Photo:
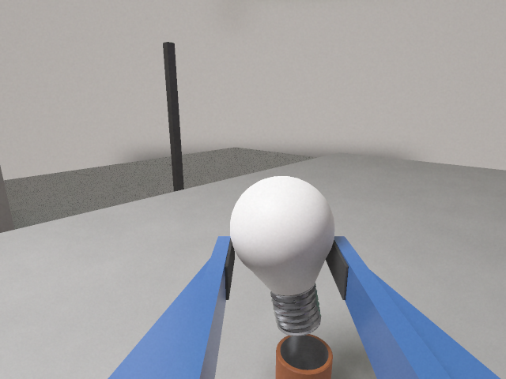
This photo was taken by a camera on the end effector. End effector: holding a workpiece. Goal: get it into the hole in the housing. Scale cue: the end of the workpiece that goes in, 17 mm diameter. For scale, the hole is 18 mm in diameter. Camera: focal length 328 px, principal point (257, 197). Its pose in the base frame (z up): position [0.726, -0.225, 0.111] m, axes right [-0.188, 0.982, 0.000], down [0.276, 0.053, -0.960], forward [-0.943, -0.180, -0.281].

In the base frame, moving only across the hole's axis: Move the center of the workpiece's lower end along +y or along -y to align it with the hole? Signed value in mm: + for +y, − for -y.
2.4
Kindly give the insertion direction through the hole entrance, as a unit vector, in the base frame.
[0.00, 0.00, -1.00]
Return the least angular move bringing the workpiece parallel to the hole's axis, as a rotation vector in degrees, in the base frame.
[-11, -1, 0]
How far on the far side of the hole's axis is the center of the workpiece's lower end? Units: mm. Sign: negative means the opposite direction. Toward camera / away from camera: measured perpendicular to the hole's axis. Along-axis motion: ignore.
1.4
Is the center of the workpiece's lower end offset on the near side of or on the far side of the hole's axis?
Far side
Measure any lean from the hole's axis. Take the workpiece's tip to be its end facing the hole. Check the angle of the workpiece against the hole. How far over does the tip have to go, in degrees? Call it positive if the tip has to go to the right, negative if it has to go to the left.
-11°
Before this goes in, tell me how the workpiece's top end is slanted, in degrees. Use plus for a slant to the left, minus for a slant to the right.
+11°
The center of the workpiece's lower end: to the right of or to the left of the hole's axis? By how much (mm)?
Left, 2.4 mm
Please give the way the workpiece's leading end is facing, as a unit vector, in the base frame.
[-0.02, 0.19, -0.98]
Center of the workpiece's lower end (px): (299, 322)
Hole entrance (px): (304, 351)
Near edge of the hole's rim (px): (303, 369)
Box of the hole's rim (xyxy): [280, 334, 328, 370]
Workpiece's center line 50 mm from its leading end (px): (275, 194)
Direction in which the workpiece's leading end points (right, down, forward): [0.19, 0.95, 0.26]
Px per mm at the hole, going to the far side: 1.9
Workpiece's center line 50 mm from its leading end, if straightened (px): (304, 192)
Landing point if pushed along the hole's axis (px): (297, 347)
